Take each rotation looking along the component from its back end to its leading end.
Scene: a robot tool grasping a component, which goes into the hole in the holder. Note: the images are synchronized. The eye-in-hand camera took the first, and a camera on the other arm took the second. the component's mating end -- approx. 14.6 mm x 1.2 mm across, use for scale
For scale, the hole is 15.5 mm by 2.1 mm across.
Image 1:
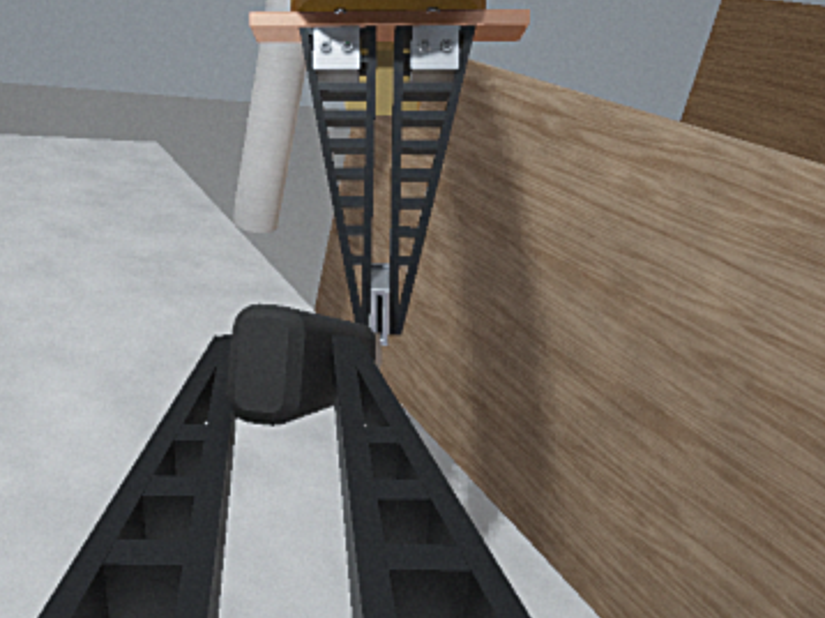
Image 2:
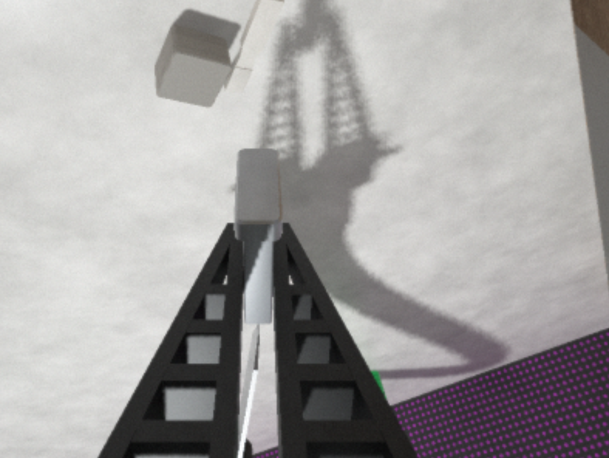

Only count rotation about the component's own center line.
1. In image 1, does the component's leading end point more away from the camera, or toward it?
Away
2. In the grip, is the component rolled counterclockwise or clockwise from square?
Clockwise
